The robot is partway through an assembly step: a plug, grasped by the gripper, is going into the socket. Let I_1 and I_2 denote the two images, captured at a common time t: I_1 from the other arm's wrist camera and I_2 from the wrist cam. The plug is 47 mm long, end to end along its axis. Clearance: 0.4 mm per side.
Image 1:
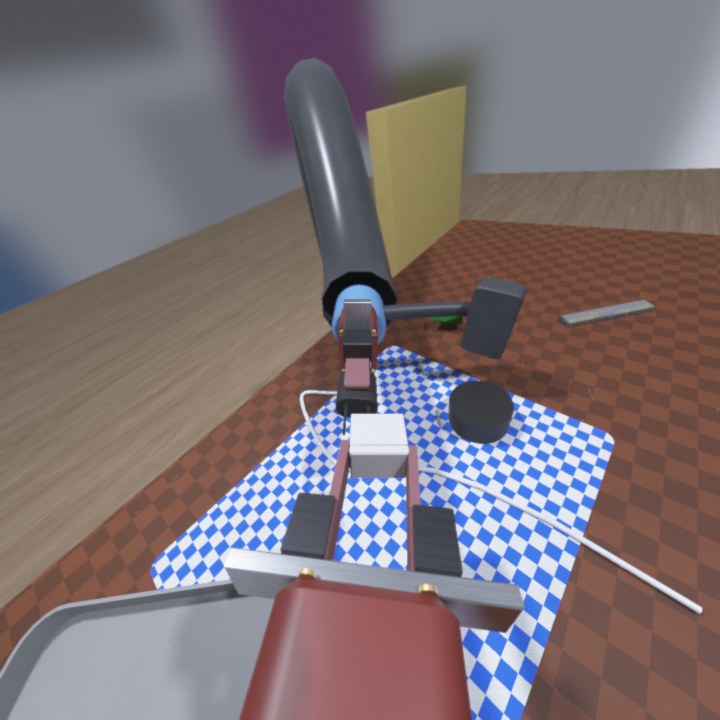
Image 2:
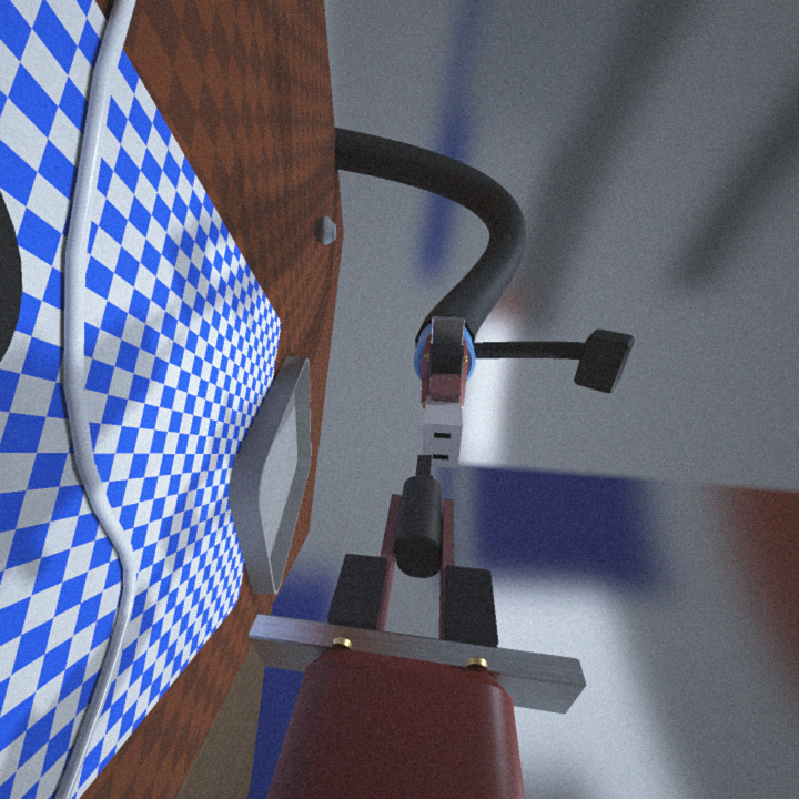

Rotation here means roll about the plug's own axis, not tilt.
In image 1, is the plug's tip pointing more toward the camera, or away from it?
toward

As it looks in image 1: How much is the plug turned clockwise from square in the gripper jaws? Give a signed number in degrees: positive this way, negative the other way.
5

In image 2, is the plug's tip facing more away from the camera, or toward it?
away
